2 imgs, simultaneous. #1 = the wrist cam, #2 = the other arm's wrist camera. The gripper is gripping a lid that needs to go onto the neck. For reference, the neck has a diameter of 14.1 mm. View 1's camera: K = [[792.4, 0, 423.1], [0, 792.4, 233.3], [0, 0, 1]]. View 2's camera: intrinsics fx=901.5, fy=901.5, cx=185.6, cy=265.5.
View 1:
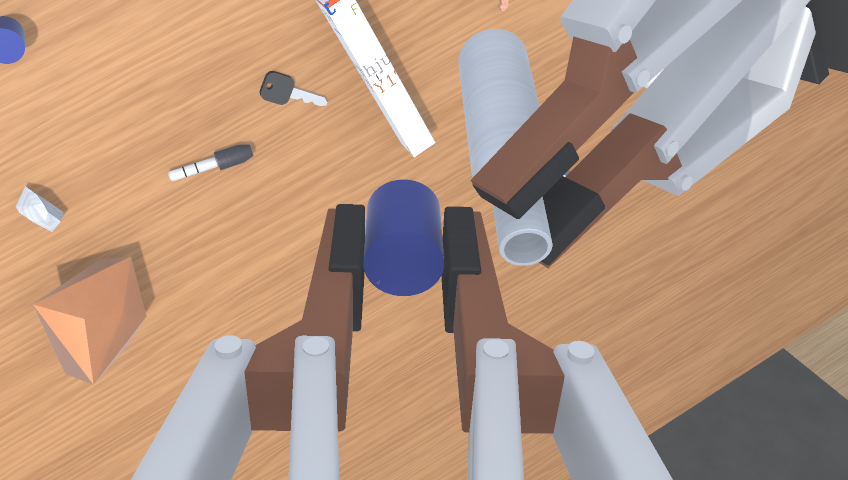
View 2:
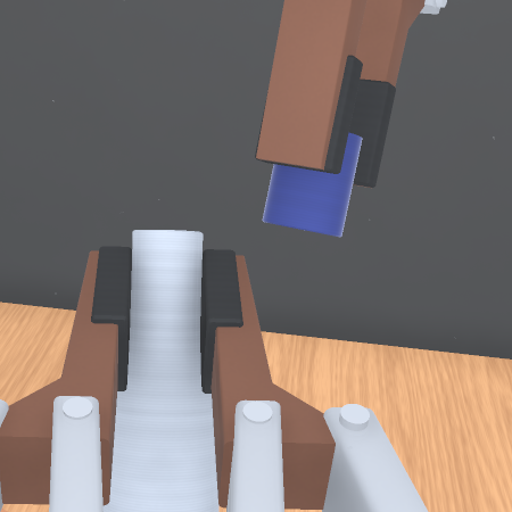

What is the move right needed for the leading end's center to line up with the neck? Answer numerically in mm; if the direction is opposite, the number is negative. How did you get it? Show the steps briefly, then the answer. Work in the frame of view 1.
Leading end at (403, 210), neck at (525, 248)
Gap along the axis ≈ 2.2 mm
Pushed straight on, it lands at (403, 204)
Its miss has a component of 117.1 px left
Scale that way ≈ 3.91 px/mm
Offset = 117.1 / 3.91 = 29.9 mm
So: 29.9
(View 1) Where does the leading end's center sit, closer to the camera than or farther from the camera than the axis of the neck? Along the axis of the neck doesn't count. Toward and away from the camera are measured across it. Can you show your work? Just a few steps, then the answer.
View 1: leading end at (403, 210), neck at (525, 248)
View 2: leading end at (301, 229), neck at (167, 231)
Let g be the gap along the axis, d the offset away from view 1's camera, and s the offset to the right in view 1
s ≈ -29.9 mm
In view 1 it looks -14.3 mm out along the axis: 0.73 g + 0.68 d + 0.07 s = -14.3
In view 2 it looks 1.3 mm out along the axis: 1.0 g - 0.02 d + 0.04 s = 1.3
Solving: g = 2.1 mm, d = -20.2 mm
So: closer
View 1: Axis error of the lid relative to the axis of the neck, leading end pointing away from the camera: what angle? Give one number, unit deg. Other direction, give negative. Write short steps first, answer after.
If it were straight, the lid would be seen about 43° from end-on
It's seen about 33° from end-on
Its tail end leans 43 - 33 = 10° closer to the camera, so its leading end points farther from the camera
So: 10
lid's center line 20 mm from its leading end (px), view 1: (403, 258)
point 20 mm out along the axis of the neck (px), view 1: (536, 306)
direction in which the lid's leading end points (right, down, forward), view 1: [-0.02, -0.57, 0.82]
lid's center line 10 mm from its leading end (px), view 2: (310, 185)
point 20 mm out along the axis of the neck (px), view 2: (170, 131)
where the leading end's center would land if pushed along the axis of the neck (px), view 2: (301, 239)
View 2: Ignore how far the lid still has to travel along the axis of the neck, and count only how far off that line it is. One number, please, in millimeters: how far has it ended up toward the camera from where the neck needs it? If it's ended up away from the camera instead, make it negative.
-22.8 mm
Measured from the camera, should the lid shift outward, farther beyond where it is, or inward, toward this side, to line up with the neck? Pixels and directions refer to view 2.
Inward
